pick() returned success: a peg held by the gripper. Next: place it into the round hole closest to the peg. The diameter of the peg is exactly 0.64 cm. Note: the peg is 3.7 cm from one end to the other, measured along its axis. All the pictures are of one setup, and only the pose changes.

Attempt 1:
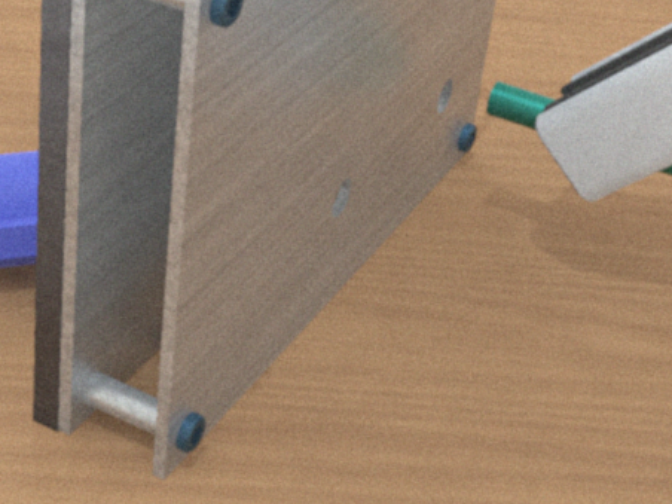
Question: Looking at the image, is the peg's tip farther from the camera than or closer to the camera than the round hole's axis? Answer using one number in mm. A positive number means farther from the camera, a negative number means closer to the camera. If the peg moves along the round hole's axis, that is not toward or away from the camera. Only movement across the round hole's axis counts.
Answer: -3.6

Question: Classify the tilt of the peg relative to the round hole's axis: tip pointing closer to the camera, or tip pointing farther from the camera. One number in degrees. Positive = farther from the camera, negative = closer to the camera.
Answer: 0
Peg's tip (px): (493, 97)

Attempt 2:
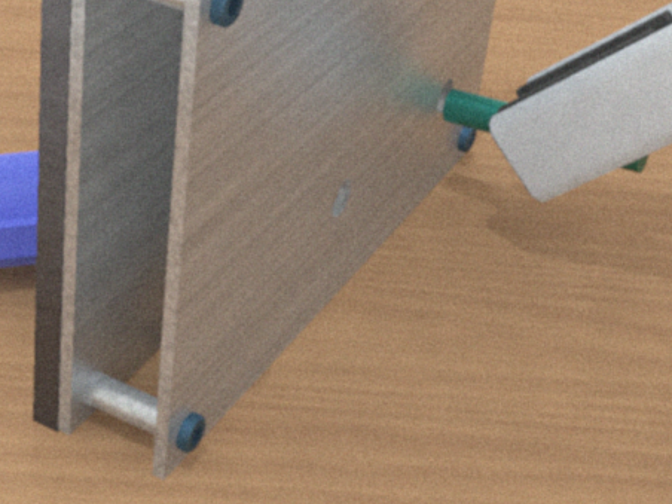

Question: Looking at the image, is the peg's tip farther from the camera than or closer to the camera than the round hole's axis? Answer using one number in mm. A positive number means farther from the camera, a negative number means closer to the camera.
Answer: 0.9

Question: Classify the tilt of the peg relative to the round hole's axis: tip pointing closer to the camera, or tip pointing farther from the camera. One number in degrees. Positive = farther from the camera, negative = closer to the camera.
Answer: 4
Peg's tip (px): (449, 105)

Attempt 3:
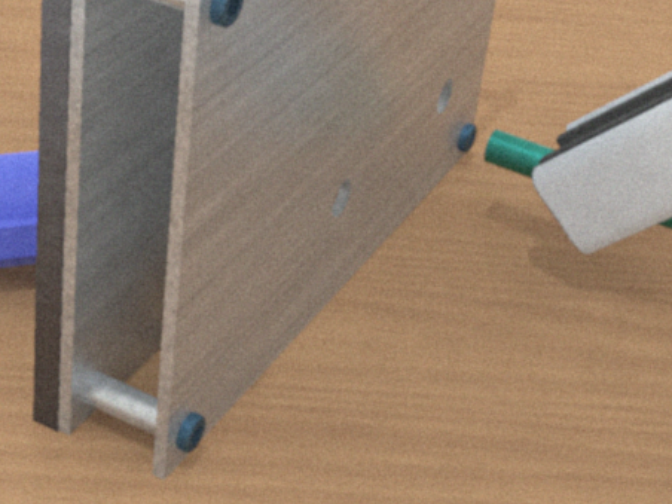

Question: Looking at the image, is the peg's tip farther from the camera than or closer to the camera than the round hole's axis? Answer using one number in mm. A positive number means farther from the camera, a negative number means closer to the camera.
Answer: -0.8

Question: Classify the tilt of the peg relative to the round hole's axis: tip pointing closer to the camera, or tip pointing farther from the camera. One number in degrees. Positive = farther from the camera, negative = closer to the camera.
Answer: 2
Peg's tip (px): (491, 145)

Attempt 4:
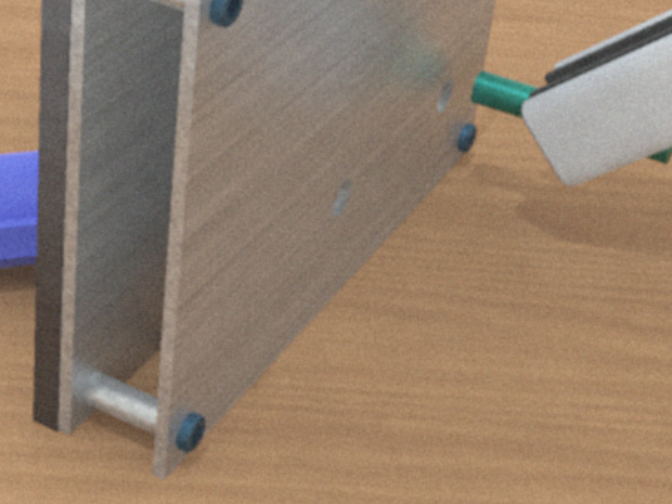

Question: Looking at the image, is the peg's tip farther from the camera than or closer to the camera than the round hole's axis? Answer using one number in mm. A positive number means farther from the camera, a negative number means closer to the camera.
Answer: 4.9

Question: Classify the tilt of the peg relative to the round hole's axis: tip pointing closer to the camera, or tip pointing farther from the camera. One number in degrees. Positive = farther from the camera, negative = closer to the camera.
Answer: -1
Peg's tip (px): (477, 86)

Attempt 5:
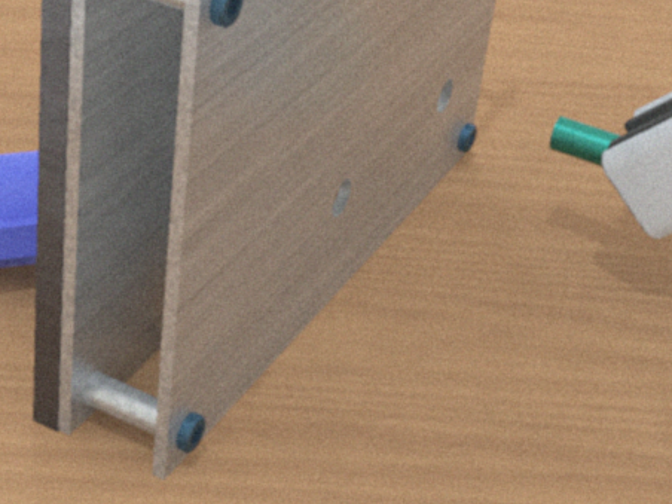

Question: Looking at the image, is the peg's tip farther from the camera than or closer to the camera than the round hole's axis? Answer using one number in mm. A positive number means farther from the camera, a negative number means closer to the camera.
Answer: 0.0

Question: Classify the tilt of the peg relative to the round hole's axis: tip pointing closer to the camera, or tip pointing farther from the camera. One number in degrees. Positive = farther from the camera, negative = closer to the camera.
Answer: 0
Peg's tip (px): (555, 132)

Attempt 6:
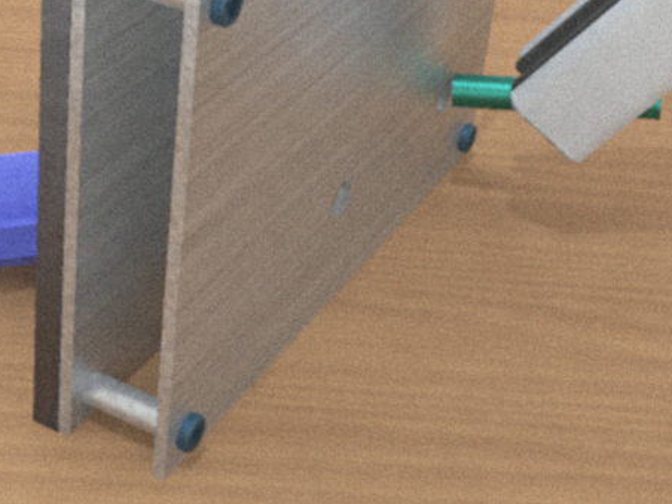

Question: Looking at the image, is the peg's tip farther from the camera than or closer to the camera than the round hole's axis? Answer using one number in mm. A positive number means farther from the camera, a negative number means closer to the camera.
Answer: 0.4

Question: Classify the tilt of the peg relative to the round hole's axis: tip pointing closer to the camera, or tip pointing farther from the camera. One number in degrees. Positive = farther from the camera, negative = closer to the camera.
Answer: -10
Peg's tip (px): (454, 90)
